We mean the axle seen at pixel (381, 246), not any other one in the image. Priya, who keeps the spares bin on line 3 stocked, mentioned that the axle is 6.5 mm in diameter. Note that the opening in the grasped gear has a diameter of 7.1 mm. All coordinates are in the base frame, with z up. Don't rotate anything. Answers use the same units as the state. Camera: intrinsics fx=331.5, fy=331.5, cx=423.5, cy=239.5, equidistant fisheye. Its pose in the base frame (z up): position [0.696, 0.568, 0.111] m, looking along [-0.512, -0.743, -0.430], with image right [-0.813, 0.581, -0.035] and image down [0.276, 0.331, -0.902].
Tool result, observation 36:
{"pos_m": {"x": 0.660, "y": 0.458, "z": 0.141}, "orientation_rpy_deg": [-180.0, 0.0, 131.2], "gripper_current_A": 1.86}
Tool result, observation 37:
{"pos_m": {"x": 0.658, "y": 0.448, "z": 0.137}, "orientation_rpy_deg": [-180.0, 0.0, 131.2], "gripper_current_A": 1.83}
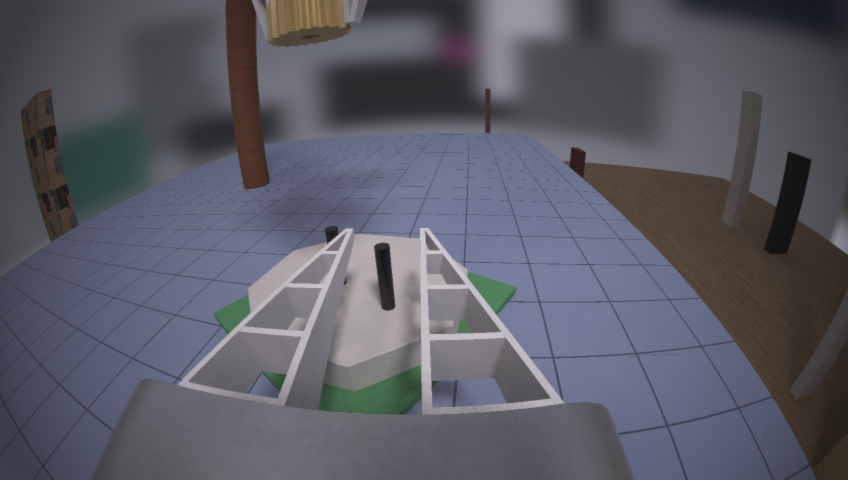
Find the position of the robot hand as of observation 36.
{"x": 0.660, "y": 0.458, "z": 0.141}
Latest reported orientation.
[-180.0, 0.0, 131.2]
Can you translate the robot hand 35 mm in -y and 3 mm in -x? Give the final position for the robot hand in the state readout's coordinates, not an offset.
{"x": 0.655, "y": 0.413, "z": 0.137}
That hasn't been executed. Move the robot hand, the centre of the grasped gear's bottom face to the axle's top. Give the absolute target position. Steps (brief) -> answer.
Now at {"x": 0.658, "y": 0.448, "z": 0.137}
Move by {"x": -0.018, "y": 0.009, "z": -0.084}
x: 0.658 - 0.018 = 0.640
y: 0.448 + 0.009 = 0.457
z: 0.137 - 0.084 = 0.053
Answer: {"x": 0.640, "y": 0.457, "z": 0.053}
